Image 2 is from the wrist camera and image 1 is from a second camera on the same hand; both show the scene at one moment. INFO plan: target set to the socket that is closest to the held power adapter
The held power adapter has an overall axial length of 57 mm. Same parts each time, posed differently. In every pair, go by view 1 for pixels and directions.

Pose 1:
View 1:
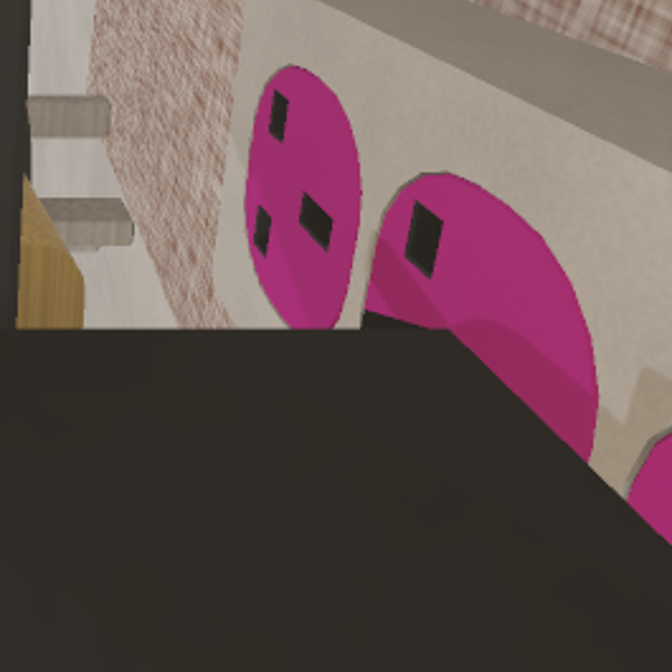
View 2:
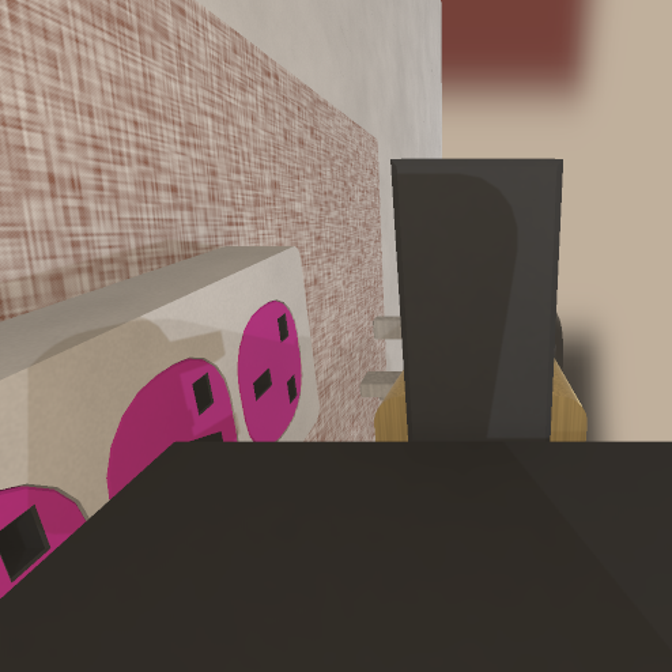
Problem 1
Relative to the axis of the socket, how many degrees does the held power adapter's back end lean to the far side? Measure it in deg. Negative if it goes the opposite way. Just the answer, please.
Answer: 0
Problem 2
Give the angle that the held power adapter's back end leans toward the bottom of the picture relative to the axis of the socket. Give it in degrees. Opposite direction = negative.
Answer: 0

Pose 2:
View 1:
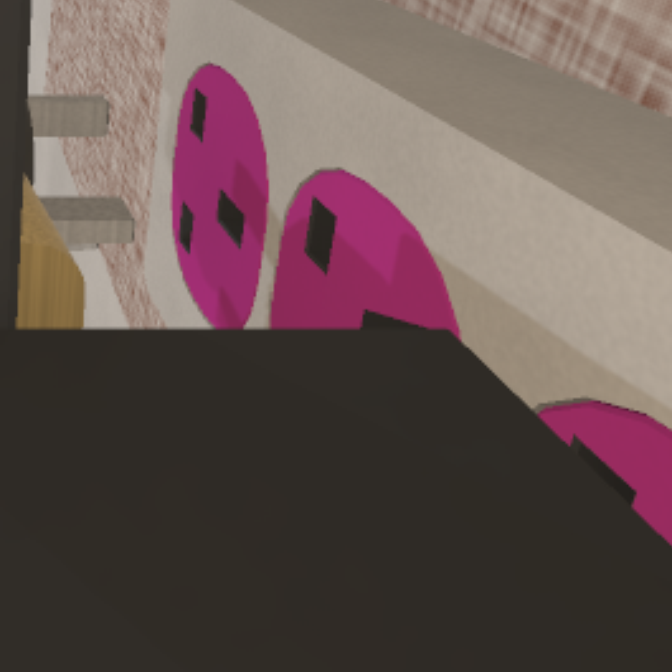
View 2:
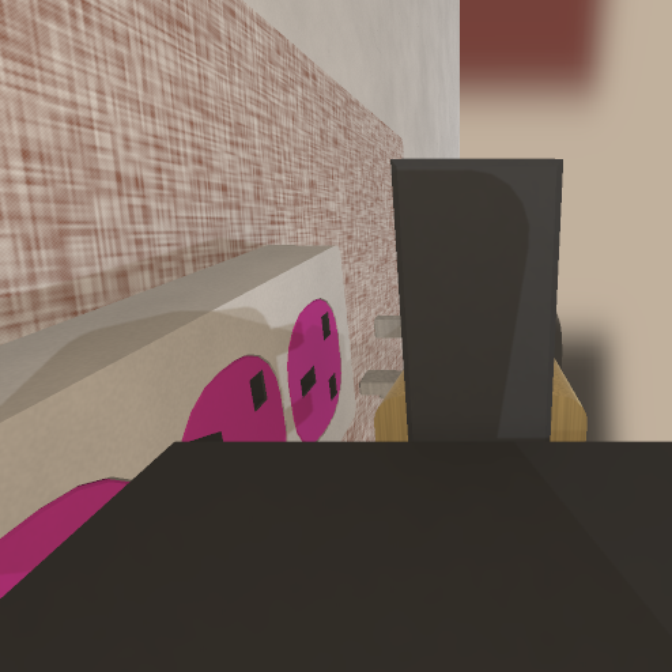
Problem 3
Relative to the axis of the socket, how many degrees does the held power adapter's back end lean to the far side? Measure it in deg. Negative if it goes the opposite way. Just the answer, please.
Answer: 0
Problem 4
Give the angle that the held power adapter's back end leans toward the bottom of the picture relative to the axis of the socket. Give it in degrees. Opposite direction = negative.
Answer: 0

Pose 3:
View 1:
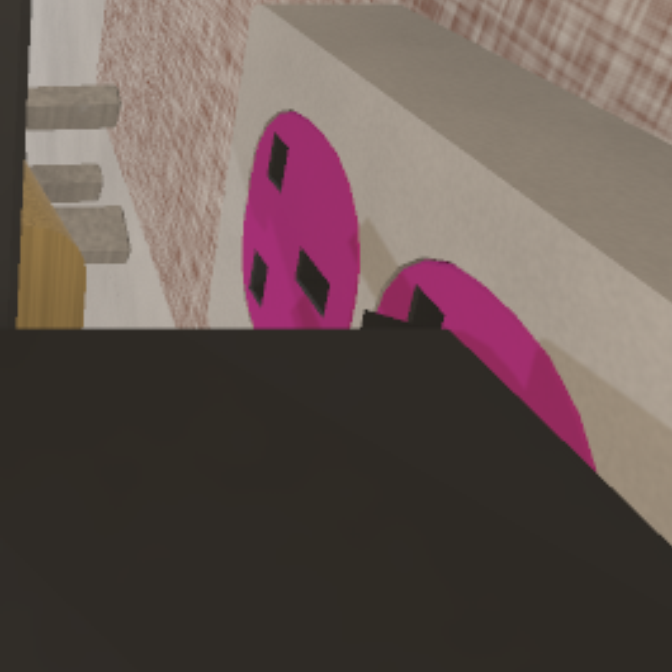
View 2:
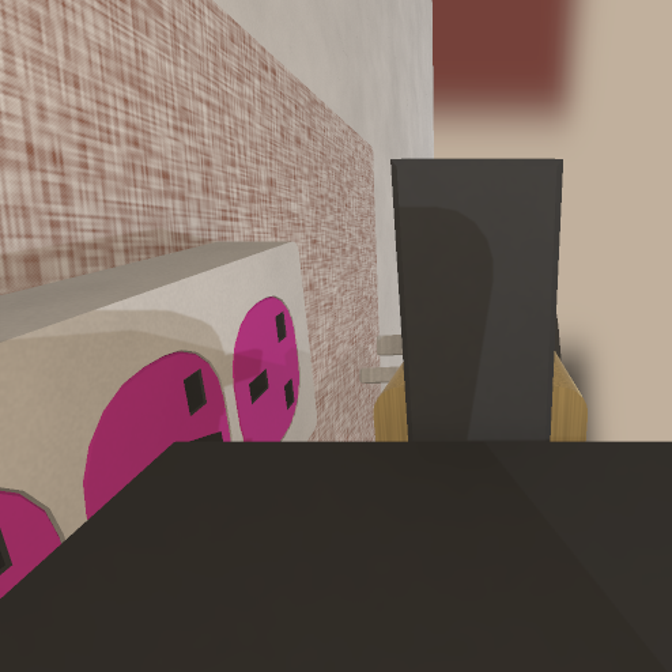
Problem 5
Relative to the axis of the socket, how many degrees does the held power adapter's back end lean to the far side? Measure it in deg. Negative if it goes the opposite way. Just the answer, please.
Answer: 1
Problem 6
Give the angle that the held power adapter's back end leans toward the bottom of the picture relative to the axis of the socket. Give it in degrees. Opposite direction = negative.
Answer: 2

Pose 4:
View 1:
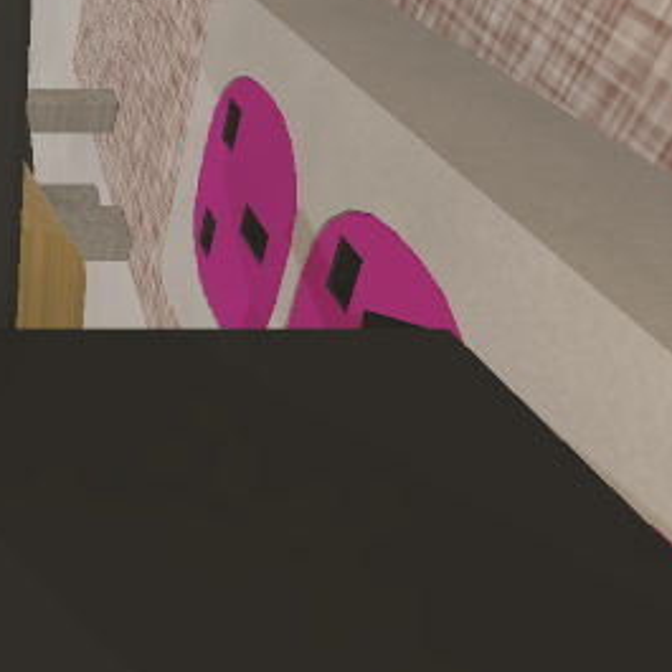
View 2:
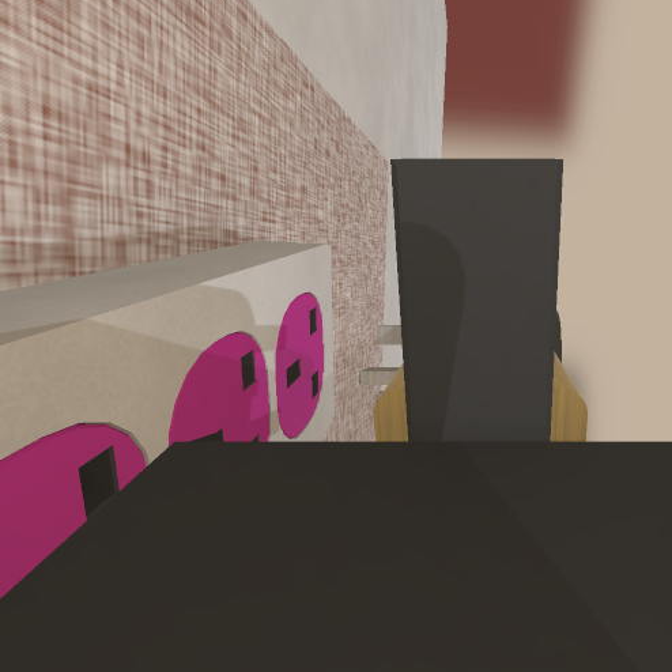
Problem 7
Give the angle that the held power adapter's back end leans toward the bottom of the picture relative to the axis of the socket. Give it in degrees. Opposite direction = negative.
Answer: 3

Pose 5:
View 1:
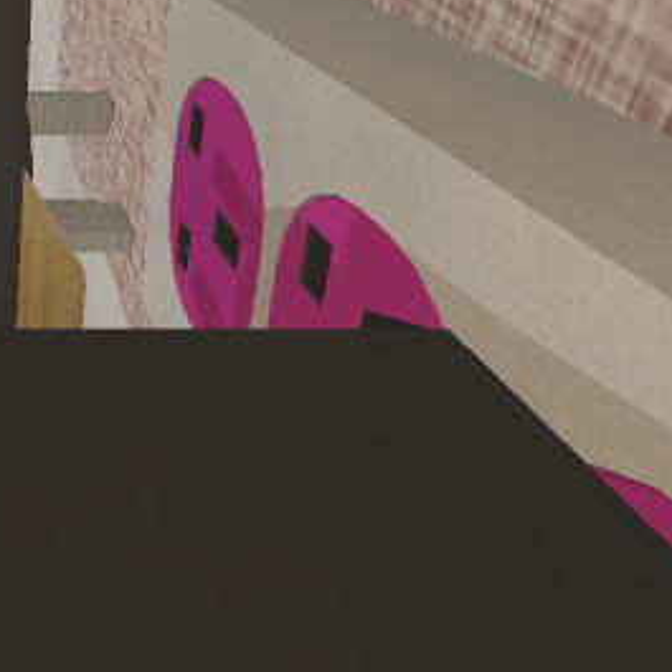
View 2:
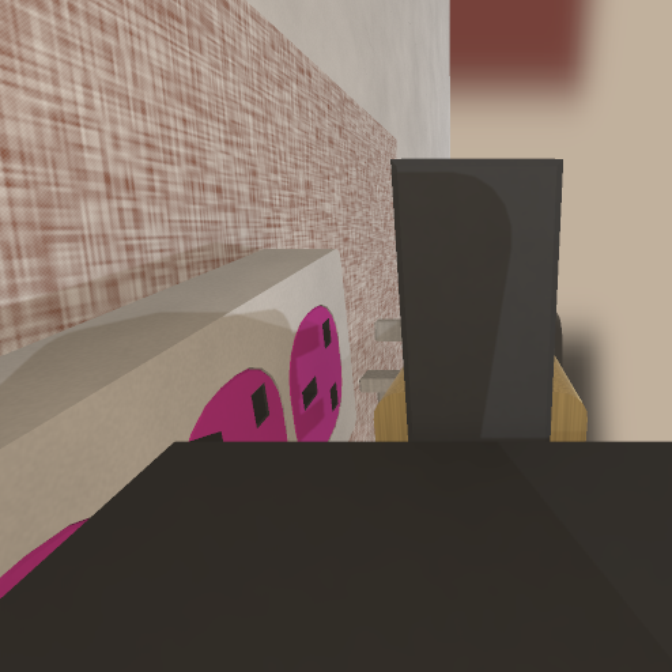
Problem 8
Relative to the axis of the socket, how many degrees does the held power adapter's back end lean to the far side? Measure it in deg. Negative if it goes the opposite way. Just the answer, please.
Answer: 0
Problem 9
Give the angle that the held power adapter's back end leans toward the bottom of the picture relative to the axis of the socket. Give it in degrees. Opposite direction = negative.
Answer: 0
